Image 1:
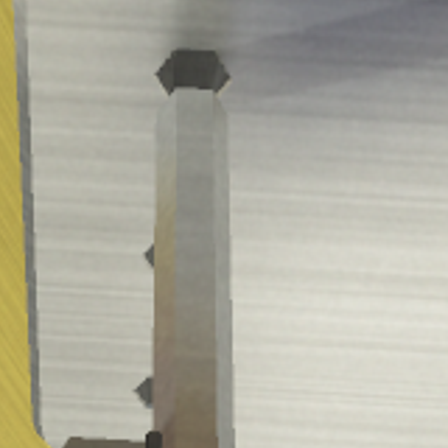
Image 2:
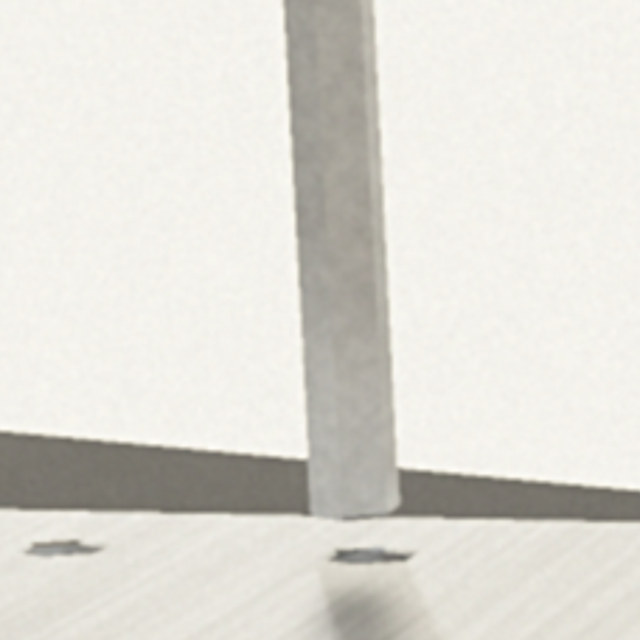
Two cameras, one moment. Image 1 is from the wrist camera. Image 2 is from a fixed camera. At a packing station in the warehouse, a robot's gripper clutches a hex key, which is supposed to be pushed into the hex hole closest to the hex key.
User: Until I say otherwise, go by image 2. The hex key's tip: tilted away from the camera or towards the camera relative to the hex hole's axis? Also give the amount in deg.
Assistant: 1° away
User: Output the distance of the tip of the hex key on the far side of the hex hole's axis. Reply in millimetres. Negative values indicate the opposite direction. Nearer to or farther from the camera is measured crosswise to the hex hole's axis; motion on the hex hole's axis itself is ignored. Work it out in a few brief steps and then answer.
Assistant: Image 2: tip at (355, 514), hex hole at (369, 555)
Image 1: tip at (191, 110), hex hole at (192, 79)
Let g be the gap along the axis, d the offset away from image 2's camera, and s the offset to the right in image 2
s ≈ -0.9 mm
In image 2 it looks 2.8 mm out along the axis: 0.98 g + 0.18 d = 2.8
In image 1 it looks 0.0 mm across the axis (right is positive): -0.97 d - 0.24 s = 0.0
Solving: g = 2.8 mm, d = 0.2 mm
=> 0.2
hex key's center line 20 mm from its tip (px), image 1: (192, 297)
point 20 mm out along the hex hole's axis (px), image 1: (186, 257)
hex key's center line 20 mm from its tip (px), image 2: (339, 211)
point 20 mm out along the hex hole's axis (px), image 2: (362, 253)
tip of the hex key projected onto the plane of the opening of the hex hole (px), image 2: (356, 555)
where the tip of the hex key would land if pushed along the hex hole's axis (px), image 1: (192, 87)
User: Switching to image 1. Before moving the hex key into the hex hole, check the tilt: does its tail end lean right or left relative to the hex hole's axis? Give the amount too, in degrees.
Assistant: 2° right
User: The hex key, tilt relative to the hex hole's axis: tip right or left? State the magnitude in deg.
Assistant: 2° left
